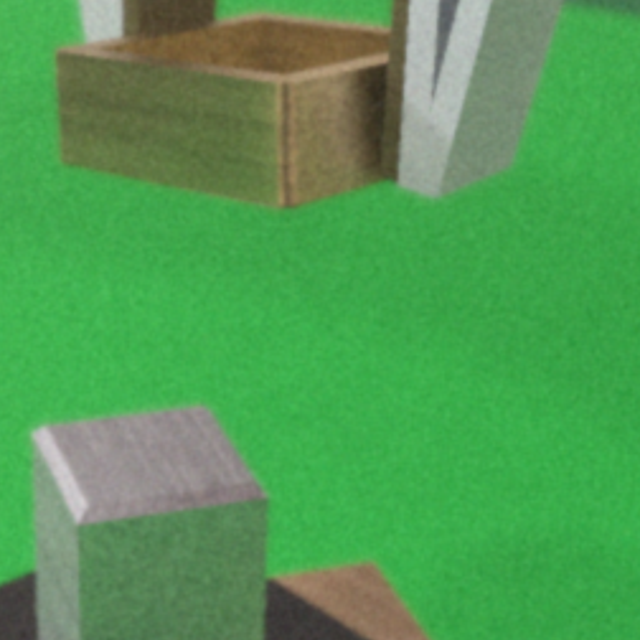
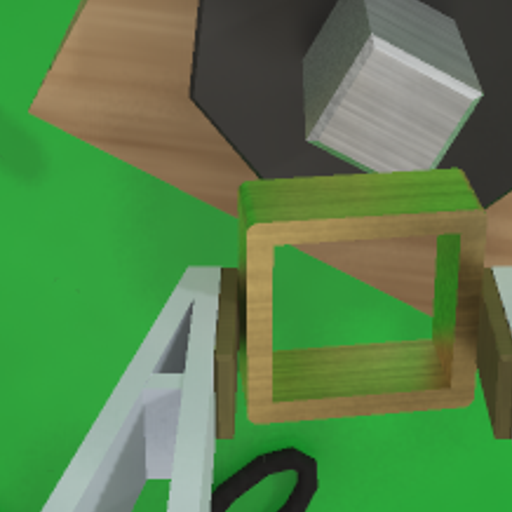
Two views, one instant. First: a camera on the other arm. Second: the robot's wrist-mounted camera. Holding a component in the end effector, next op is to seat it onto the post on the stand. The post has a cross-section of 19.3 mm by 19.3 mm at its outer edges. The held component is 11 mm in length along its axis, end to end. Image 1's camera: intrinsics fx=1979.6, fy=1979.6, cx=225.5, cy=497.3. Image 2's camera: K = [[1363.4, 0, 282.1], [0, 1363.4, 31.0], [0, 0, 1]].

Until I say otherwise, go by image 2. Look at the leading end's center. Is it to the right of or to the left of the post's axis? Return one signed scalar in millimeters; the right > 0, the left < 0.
-9
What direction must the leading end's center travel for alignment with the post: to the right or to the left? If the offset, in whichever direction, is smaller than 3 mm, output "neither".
right
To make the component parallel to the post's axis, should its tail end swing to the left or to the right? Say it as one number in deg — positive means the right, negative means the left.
-7
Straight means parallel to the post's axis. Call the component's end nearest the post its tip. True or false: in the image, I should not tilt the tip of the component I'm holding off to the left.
True
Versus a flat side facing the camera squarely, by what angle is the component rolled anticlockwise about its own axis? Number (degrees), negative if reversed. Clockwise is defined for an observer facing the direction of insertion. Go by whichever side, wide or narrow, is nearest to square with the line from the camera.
-17
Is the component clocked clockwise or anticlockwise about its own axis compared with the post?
anticlockwise
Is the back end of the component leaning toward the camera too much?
No
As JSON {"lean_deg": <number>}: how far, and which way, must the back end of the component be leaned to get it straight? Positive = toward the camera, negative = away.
{"lean_deg": 6}
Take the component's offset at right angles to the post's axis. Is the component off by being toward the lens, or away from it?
Away from the lens, 7 mm.
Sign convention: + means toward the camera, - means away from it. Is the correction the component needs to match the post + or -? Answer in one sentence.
The correction is +.
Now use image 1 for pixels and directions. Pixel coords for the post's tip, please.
(147, 453)
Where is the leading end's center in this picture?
(273, 159)
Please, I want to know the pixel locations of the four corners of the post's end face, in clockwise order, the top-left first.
(46, 425), (202, 405), (253, 482), (87, 505)
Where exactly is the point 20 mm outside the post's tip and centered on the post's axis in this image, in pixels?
(148, 270)
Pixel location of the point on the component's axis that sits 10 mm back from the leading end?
(272, 50)
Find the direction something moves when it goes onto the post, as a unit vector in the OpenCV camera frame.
[-0.02, 0.86, 0.51]
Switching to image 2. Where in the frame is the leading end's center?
(349, 272)
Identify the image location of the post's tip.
(394, 120)
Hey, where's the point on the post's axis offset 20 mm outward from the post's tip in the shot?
(406, 176)
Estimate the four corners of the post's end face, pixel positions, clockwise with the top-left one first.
(374, 47), (473, 100), (414, 191), (317, 140)
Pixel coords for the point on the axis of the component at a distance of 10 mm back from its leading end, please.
(364, 316)
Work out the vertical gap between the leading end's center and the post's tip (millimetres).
31 mm
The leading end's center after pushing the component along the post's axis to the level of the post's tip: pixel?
(339, 172)
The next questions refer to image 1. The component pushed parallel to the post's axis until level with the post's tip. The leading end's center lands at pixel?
(262, 452)
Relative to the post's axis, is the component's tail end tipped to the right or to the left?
left
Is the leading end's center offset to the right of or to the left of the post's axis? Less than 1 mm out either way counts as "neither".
right
